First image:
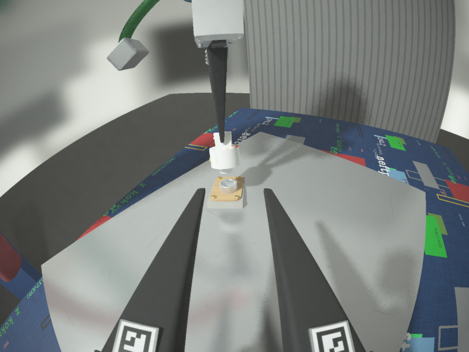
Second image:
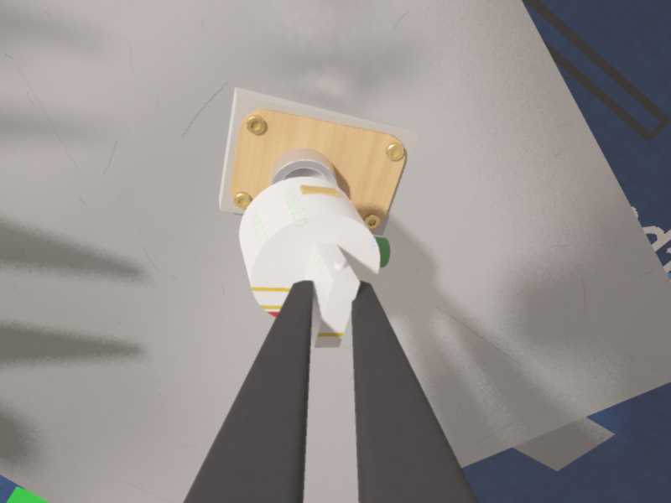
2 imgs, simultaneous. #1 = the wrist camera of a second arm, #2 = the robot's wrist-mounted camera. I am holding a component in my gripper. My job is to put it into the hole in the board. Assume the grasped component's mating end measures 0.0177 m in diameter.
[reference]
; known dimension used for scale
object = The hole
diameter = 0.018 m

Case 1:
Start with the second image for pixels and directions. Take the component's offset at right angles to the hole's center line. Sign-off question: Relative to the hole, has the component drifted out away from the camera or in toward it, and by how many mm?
In toward the camera, 1.4 mm
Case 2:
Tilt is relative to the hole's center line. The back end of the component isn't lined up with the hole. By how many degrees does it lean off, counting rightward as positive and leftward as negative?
+10°
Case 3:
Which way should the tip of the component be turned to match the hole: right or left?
Right
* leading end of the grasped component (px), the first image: (226, 171)
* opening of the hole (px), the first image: (228, 182)
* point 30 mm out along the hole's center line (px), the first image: (226, 163)
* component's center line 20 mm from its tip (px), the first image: (225, 157)
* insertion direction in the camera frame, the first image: [0.06, 0.88, 0.47]
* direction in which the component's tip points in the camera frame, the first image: [0.09, 0.95, 0.31]
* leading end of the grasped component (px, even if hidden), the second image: (292, 216)
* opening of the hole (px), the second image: (304, 190)
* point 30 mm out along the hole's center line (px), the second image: (309, 234)
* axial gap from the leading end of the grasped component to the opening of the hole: 20.0 mm
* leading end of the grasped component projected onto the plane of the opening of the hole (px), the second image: (290, 189)
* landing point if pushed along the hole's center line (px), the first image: (227, 184)
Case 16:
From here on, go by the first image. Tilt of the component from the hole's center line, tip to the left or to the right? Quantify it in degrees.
1° right
